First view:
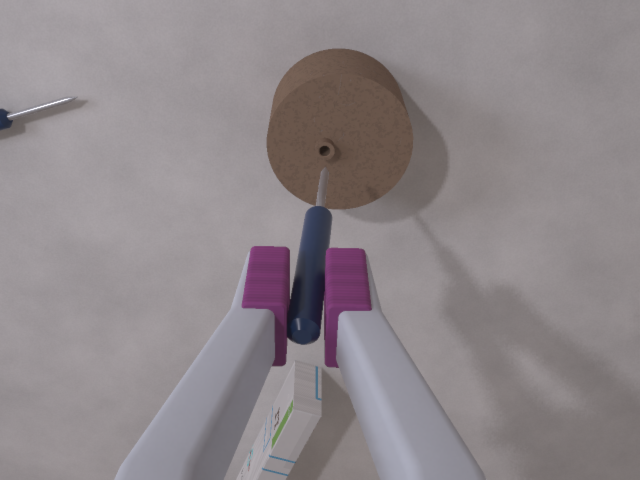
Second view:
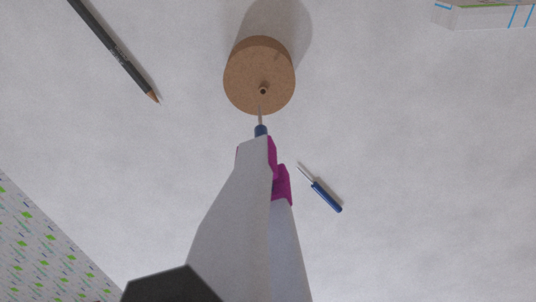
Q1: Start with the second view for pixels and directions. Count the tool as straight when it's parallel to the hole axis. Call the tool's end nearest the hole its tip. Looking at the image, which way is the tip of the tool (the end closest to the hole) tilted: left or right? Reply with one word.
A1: left

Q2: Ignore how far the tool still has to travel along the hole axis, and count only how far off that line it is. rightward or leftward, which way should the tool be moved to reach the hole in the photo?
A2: rightward

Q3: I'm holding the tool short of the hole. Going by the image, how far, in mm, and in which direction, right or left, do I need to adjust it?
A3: 3 mm, right

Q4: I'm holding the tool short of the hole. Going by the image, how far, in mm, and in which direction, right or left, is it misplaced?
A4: 3 mm, left

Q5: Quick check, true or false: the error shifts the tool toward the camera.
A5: False

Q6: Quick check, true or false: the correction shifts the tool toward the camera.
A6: True

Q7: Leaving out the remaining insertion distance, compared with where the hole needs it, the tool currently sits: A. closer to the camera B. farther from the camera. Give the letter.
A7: B

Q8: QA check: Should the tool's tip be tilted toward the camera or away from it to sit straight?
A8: The tip should be tilted 3° away from the camera.

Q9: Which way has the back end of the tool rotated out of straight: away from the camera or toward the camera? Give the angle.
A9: Away from the camera, 3°
